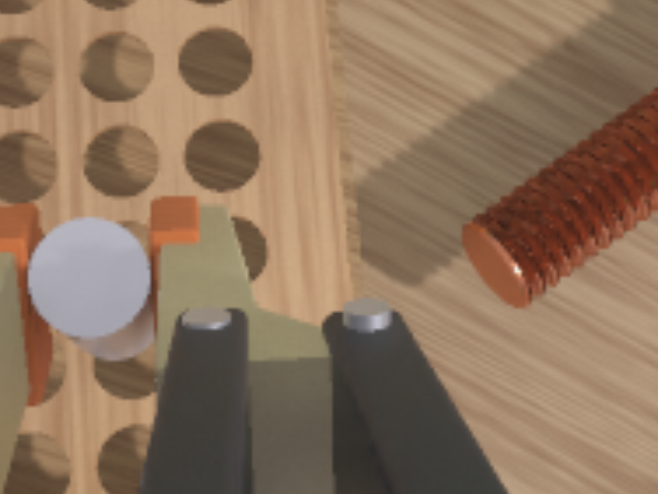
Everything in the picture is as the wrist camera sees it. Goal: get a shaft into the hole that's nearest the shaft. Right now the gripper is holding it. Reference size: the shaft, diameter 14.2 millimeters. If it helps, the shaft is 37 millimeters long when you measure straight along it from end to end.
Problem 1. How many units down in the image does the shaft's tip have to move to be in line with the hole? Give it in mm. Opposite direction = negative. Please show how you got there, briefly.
Tip at (114, 311), hole at (131, 359)
Gap along the axis ≈ 45.4 mm
Pushed straight in, it lands at (135, 362)
Its miss has a component of 2.5 px down in the image
Scale that way ≈ 5.49 px/mm
Offset = 2.5 / 5.49 = 0.5 mm
Answer: -0.5
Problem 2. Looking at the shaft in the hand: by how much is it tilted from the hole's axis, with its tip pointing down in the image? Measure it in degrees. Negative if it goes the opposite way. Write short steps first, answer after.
Tip at (114, 311)
30 mm back along its center line: (95, 285)
If it were straight, that would be at (94, 262)
The difference has a component of 22.3 px down in the image
At about 7.94 px/mm, that's 22.3 / 7.94 = 2.8 mm
Its tail end leans asin(2.8 / 30) = 5° that way, so its tip points up in the image
Answer: -5
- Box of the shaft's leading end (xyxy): [65, 264, 163, 360]
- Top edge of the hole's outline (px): (132, 320)
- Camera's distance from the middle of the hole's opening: 23.3 cm
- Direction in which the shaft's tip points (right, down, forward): [-0.07, 0.13, 0.99]
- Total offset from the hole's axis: 0.8 mm
